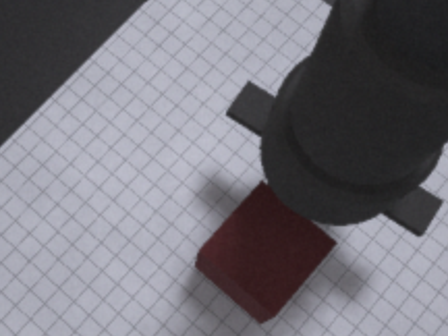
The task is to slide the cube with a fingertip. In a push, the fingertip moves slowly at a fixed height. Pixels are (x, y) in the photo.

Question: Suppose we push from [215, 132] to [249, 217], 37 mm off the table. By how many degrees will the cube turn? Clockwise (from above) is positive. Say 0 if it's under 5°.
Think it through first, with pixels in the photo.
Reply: In the photo, it goes mostly down.
The center of mass is at [260, 255]. Projected to the push's height, it's at [264, 251].
The push's line passes through the center of mass.
Pushing down, through the center of mass, slides it with almost no turn.
Answer: 0
